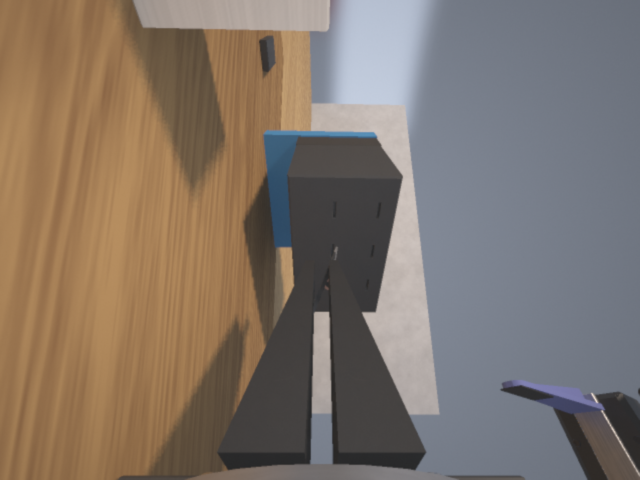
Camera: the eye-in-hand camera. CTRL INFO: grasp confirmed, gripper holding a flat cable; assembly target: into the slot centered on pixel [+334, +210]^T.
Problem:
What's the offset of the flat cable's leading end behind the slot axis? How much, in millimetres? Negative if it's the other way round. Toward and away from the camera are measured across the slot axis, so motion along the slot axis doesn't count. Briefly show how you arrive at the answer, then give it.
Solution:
Tip at (335, 253), slot at (334, 210)
Gap along the axis ≈ 21.4 mm
Pushed straight in, it lands at (334, 231)
Its miss has a component of 20.7 px away from the viewer
Scale that way ≈ 1.61 px/mm
Offset = 20.7 / 1.61 = 12.9 mm
So: 12.9
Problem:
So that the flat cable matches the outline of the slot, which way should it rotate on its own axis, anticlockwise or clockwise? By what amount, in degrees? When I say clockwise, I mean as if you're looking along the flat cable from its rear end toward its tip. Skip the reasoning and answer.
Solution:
Anticlockwise, 4°
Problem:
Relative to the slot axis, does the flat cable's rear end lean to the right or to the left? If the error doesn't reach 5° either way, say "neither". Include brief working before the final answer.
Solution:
Tip at (335, 253)
30 mm back along its center line: (317, 297)
If it were straight, that would be at (339, 298)
The difference has a component of 21.5 px to the left
At about 2.5 px/mm, that's 21.5 / 2.5 = 8.6 mm
Its rear end leans asin(8.6 / 30) = 17° that way, so its tip points to the right
So: Left
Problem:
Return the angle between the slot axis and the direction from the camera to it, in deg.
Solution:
27°
